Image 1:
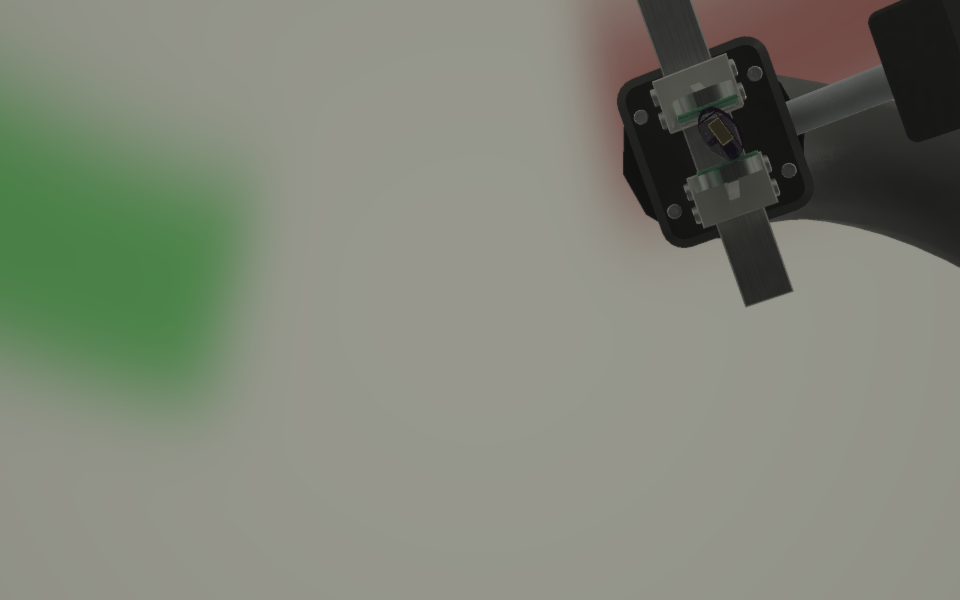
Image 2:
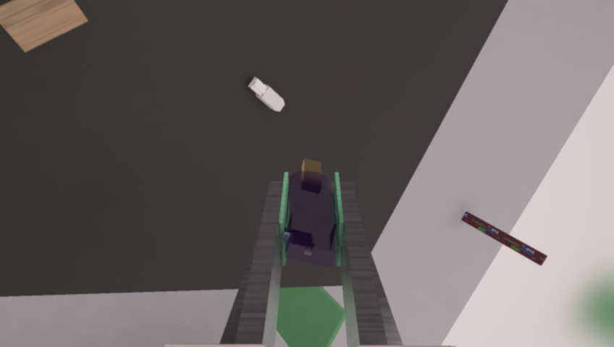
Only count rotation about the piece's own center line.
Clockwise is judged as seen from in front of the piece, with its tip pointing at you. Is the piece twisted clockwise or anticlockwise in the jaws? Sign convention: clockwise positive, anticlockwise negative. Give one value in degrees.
-17
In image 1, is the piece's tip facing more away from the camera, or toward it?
toward
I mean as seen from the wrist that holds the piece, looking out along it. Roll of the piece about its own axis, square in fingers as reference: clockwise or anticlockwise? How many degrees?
17° clockwise
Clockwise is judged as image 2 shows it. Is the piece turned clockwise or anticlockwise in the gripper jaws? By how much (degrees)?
17° clockwise
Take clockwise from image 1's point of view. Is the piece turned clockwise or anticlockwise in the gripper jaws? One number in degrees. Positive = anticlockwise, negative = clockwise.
17
